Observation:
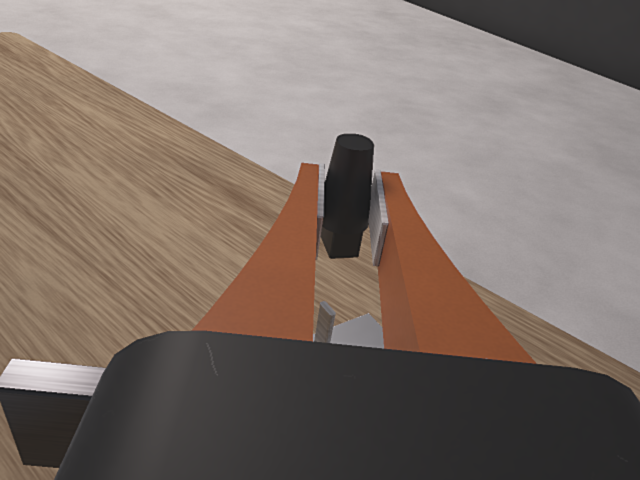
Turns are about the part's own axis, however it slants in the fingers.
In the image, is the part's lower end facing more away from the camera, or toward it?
away

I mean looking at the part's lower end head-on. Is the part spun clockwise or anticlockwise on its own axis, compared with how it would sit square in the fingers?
clockwise
